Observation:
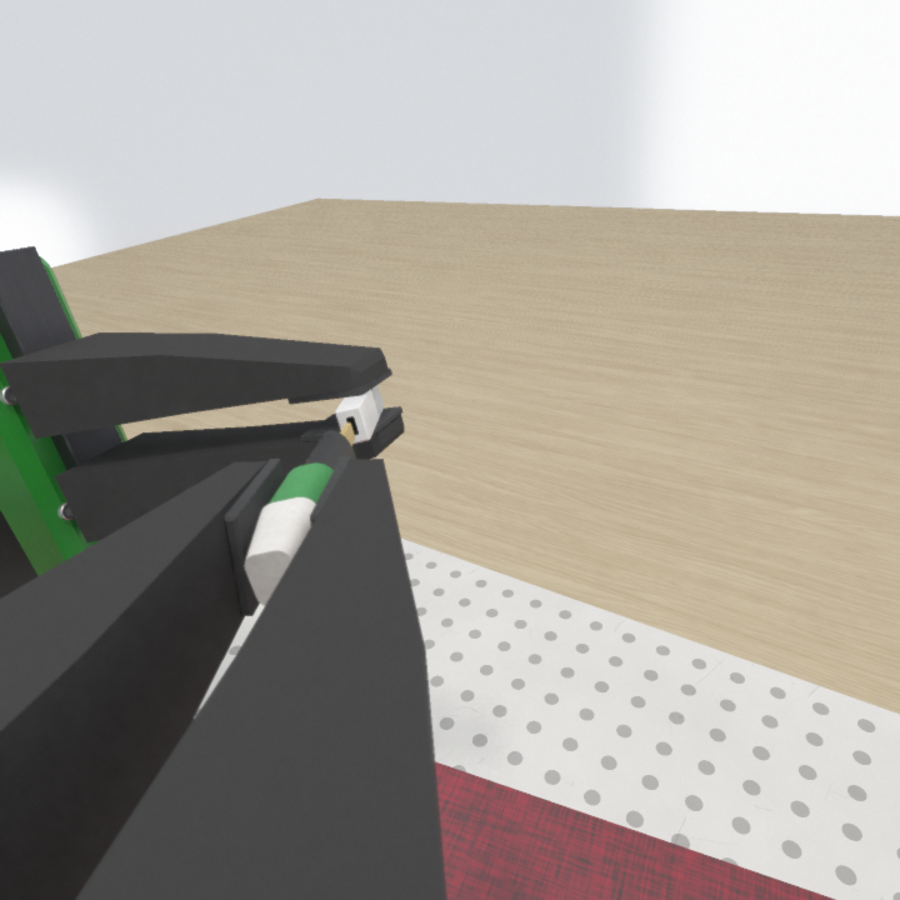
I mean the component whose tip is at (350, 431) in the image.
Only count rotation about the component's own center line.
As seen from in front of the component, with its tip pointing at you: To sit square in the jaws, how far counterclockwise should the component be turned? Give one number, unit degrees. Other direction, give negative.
11

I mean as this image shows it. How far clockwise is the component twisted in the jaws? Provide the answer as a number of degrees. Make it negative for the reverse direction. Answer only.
-11

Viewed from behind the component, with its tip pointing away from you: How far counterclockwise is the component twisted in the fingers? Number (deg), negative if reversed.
11

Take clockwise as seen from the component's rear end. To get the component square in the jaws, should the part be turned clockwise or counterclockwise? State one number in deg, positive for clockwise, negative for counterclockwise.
11
